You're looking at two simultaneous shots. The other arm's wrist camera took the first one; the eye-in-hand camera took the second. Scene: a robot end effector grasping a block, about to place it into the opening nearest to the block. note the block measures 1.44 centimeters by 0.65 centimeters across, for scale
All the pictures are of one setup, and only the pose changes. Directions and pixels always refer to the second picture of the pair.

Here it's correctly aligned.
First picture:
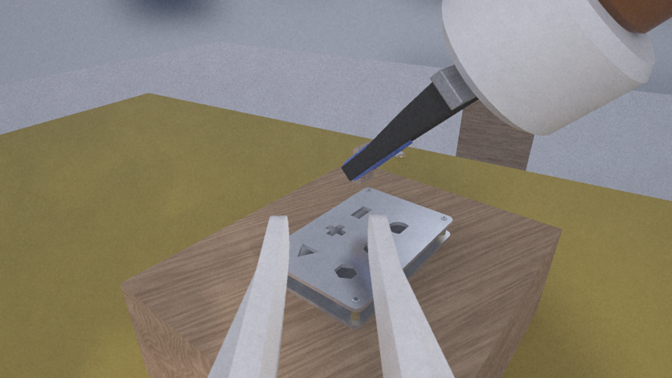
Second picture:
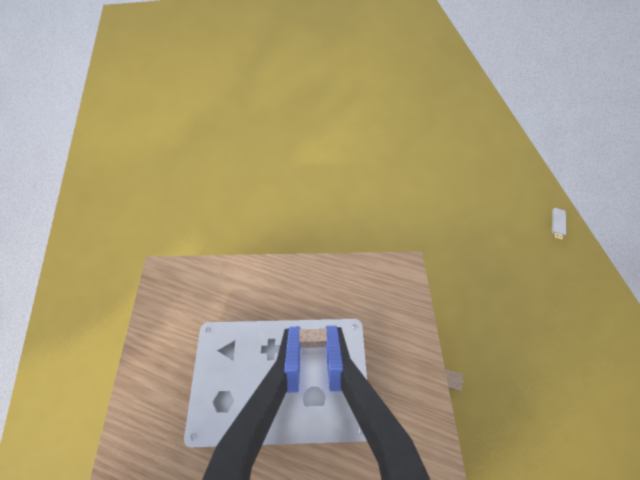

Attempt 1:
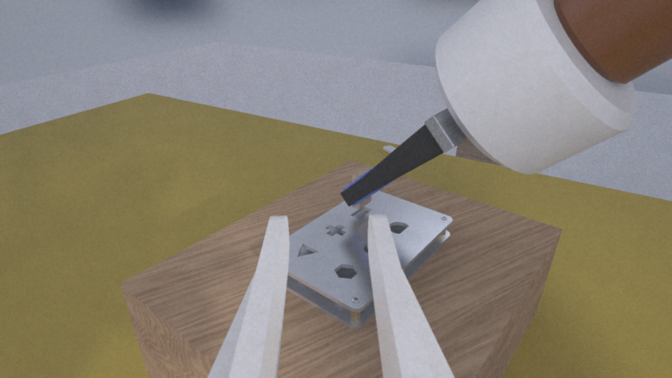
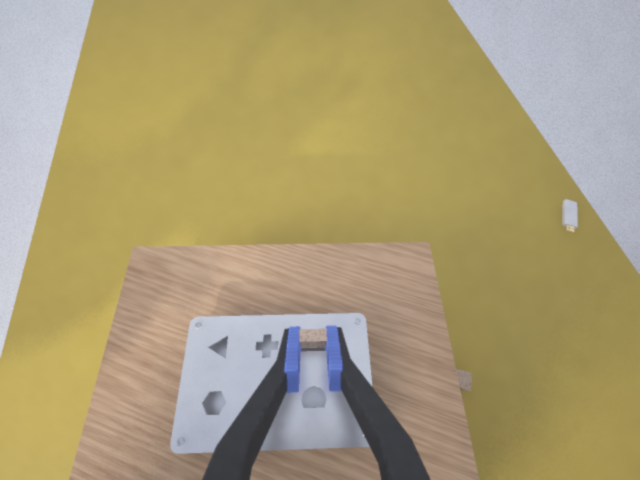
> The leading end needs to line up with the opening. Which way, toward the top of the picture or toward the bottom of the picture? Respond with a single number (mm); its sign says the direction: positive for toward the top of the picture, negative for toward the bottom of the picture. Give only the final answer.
0
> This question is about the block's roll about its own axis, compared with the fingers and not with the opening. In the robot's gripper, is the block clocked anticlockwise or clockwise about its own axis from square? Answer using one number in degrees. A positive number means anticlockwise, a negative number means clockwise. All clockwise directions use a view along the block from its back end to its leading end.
0
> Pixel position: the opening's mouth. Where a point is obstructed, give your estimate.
(313, 344)

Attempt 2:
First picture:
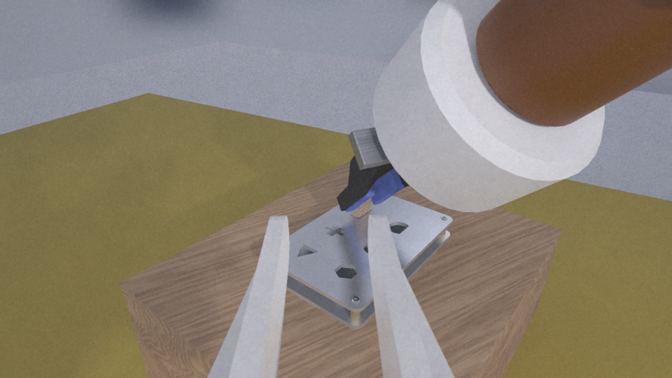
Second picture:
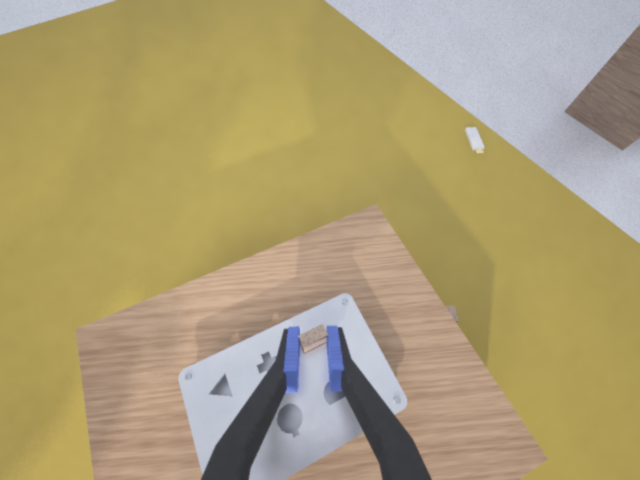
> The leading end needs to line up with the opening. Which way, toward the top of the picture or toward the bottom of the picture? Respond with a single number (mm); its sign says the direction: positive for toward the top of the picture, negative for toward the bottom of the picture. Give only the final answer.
0
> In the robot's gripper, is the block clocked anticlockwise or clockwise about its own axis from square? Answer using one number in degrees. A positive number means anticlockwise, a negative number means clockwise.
+24
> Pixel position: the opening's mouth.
(313, 342)
